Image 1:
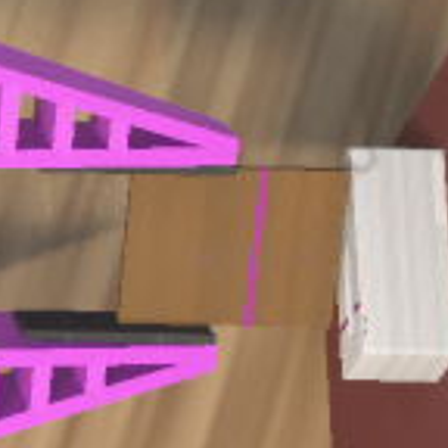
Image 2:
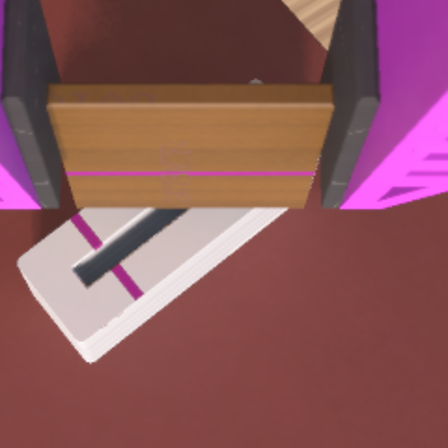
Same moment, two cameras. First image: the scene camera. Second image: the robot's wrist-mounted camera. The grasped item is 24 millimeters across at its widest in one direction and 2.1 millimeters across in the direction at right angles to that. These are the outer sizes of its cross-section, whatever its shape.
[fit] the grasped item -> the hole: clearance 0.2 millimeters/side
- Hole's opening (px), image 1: x=346, y=263
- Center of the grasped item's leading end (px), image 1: x=339, y=248
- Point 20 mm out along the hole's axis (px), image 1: x=212, y=260
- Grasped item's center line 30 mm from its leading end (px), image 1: x=137, y=244
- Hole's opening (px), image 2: x=170, y=206
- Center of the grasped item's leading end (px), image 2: x=190, y=199
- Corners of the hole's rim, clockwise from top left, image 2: x=72, y=267, x=251, y=129, x=266, y=147, x=87, y=286
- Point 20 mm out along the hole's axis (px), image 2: x=167, y=149
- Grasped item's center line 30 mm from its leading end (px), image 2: x=190, y=102
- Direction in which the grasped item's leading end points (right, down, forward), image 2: [0.00, 0.28, 0.96]
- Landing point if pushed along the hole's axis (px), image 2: x=190, y=202
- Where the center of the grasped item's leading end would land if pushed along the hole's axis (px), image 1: x=347, y=248

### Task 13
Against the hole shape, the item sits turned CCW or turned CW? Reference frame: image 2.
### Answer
CW

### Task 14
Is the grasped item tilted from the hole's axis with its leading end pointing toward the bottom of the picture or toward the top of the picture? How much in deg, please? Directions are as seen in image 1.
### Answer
0.0°

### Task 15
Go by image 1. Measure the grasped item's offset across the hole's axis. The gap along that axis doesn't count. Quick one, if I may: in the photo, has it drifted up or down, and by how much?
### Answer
Up, 2.1 mm

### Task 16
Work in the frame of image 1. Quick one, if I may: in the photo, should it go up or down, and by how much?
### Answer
Down, 2.1 mm
